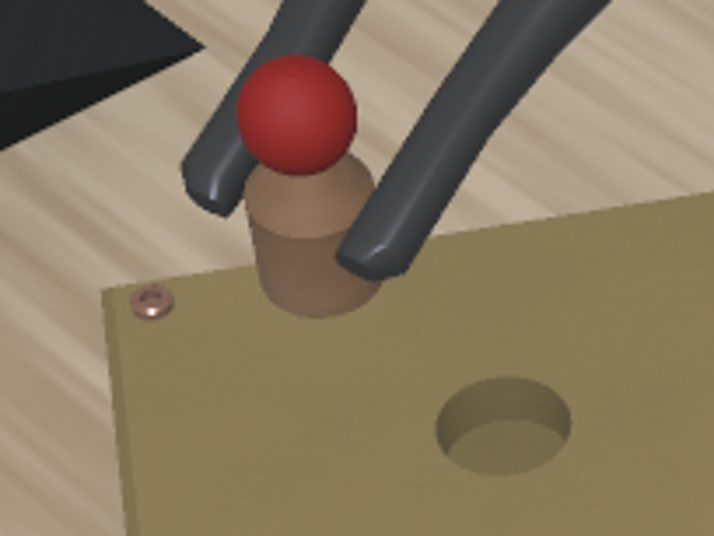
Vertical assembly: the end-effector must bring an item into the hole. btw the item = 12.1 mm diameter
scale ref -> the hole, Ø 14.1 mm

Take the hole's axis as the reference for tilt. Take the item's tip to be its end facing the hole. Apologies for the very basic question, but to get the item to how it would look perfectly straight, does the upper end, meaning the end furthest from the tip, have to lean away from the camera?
Yes
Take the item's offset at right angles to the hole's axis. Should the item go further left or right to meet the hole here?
right
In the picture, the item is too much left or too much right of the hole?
Too much left
